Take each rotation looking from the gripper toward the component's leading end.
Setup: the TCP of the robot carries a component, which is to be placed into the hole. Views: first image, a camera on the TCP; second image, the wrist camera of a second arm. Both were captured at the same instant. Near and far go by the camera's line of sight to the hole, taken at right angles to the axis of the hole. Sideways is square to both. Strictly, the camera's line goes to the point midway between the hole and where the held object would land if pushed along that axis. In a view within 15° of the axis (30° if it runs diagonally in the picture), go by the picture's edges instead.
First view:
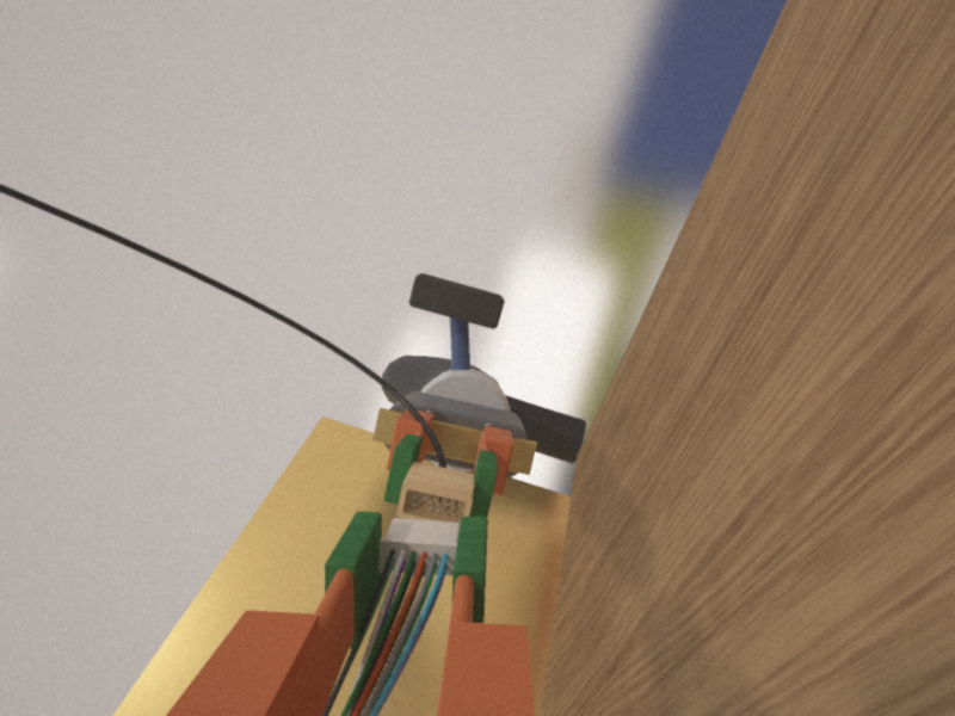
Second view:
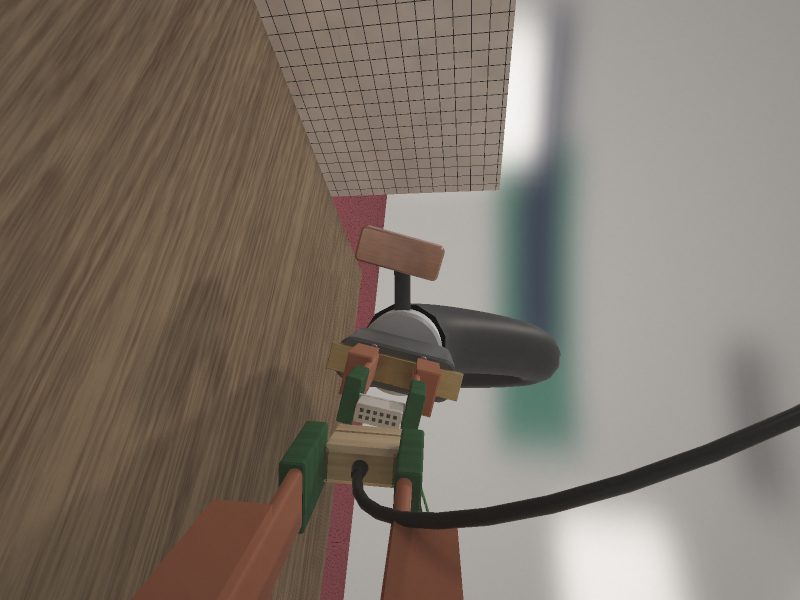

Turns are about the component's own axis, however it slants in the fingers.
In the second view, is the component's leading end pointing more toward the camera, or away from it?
toward
